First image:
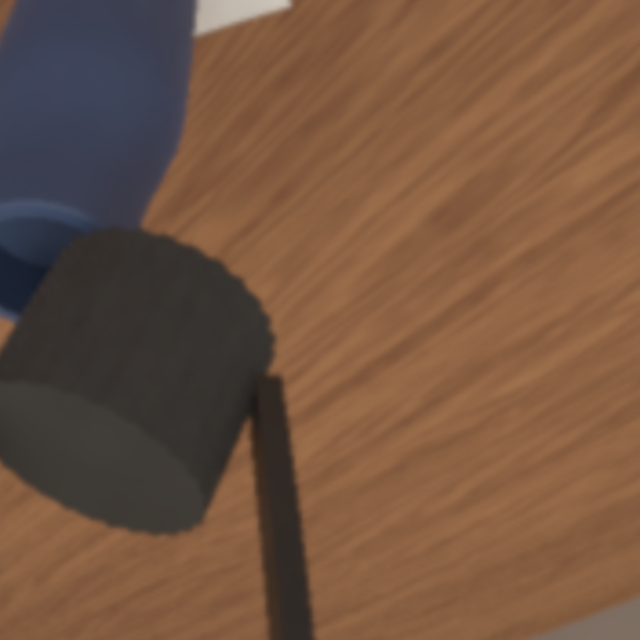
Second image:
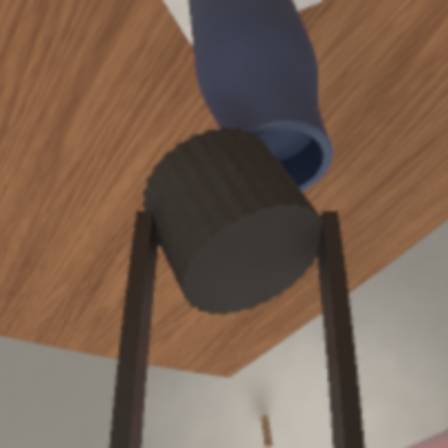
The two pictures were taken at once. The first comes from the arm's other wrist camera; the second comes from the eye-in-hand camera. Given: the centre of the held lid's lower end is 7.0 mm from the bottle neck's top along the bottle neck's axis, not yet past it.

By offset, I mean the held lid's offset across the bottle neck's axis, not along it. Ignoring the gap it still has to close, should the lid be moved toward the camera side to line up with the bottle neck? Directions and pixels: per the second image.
No

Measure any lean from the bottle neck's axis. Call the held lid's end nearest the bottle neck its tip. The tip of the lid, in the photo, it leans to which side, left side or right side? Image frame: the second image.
left

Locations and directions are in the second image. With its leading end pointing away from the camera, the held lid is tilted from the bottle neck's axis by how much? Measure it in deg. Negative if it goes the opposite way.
1
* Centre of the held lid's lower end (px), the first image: (163, 314)
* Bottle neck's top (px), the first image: (41, 272)
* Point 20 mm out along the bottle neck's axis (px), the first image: (18, 366)
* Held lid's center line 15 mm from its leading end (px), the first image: (124, 387)
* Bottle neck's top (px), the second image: (280, 163)
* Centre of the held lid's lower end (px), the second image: (208, 185)
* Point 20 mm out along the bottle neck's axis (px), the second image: (293, 217)
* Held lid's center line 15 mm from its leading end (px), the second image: (231, 222)
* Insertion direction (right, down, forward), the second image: [-0.12, -0.80, 0.59]
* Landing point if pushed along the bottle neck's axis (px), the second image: (206, 166)
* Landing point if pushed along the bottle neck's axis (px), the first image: (167, 282)
